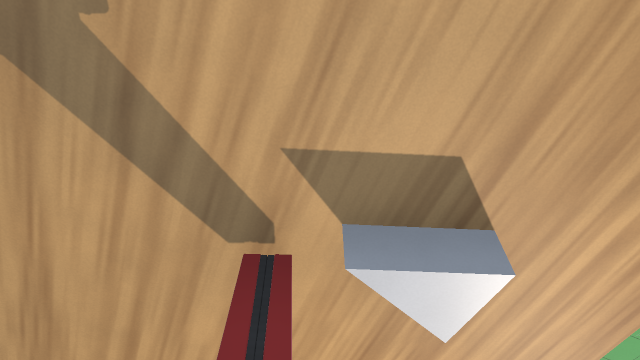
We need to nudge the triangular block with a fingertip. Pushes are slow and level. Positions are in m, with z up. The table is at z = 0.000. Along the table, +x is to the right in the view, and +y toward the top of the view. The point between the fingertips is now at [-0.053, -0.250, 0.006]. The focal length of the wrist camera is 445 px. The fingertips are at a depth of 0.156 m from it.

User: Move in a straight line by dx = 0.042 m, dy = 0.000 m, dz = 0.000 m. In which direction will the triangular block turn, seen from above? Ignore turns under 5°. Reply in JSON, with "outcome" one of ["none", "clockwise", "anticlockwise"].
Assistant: {"outcome": "clockwise"}

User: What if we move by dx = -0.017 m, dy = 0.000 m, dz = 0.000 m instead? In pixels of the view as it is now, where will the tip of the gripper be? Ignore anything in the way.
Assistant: [219, 263]
